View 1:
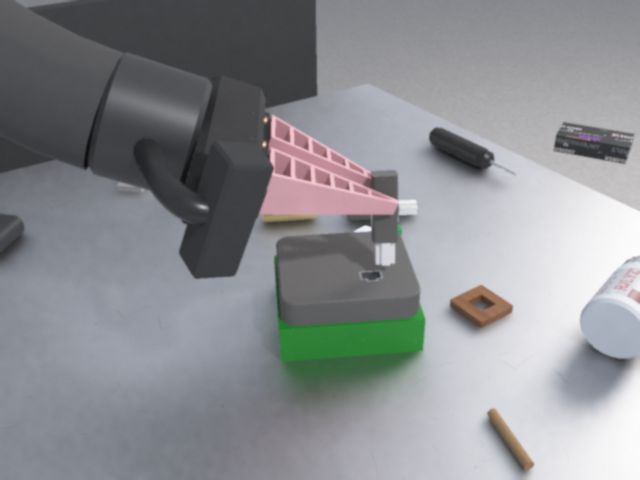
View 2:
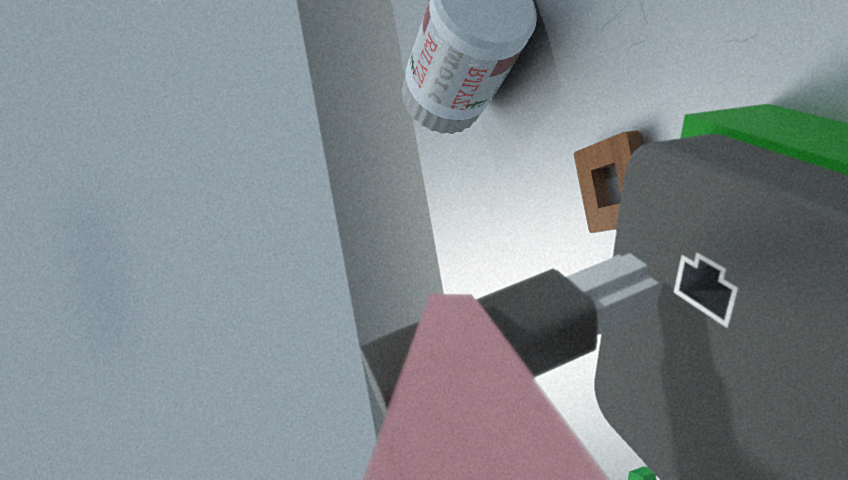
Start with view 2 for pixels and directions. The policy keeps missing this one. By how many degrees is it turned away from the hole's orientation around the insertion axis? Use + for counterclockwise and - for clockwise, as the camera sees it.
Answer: -2.8°
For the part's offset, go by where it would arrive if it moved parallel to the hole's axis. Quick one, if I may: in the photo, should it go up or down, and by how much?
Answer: Down, 4.8 mm
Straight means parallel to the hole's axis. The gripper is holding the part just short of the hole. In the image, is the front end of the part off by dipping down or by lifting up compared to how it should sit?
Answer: up
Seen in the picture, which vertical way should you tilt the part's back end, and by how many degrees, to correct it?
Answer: Up, 8.4°
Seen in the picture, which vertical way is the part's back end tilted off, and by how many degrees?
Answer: Down, 8.4°
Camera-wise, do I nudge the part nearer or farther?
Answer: nearer
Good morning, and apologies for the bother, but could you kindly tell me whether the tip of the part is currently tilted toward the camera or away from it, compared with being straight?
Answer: Toward
